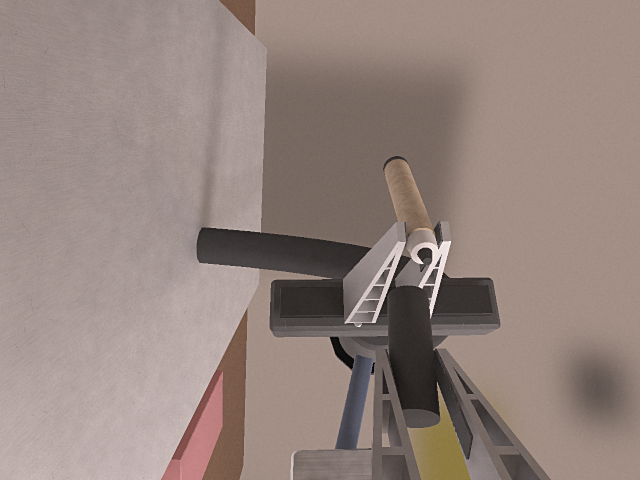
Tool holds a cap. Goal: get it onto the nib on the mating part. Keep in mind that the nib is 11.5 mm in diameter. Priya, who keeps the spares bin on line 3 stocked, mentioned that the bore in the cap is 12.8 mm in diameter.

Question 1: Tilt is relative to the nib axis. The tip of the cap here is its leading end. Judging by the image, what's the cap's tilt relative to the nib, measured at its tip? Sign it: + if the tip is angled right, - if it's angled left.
9°
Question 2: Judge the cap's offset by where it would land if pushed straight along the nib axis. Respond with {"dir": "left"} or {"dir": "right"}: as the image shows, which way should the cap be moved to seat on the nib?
{"dir": "right"}
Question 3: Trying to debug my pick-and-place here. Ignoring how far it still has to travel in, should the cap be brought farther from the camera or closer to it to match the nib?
Closer
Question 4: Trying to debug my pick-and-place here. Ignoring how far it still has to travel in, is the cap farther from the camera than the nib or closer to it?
Farther
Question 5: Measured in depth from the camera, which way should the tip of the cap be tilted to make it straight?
Away from the camera
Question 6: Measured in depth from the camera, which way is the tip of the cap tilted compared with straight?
Toward the camera
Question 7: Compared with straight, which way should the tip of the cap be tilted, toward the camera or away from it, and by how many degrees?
Away from the camera, 8°
